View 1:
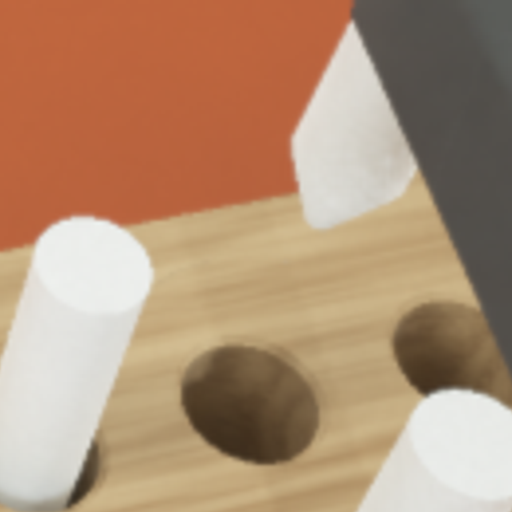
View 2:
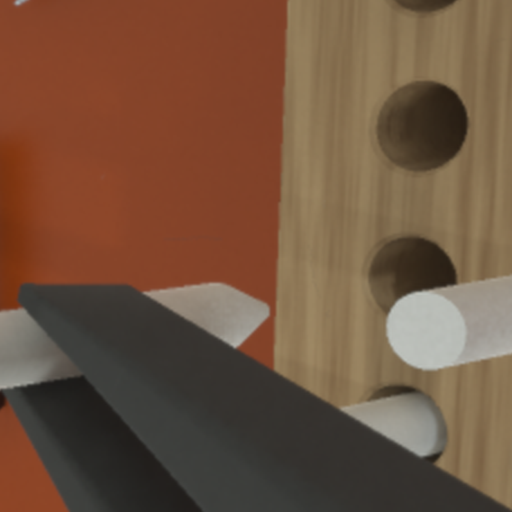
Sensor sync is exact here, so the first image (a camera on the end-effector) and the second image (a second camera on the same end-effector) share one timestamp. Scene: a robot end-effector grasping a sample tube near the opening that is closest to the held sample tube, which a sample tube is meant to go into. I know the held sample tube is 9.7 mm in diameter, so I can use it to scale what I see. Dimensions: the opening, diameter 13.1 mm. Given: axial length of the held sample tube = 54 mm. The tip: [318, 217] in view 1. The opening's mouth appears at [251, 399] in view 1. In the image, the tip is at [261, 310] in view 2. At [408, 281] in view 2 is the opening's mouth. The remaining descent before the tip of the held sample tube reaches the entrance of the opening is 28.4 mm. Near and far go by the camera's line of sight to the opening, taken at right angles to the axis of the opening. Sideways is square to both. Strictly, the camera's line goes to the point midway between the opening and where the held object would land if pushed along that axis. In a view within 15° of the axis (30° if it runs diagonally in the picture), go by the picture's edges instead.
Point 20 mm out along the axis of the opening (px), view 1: [307, 280]
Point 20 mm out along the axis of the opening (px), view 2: [311, 297]
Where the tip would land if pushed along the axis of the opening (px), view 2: [401, 286]
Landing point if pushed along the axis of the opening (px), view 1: [238, 392]

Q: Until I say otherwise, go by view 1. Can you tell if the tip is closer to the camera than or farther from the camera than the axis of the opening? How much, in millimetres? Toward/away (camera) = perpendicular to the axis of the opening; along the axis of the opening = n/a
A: 0 mm
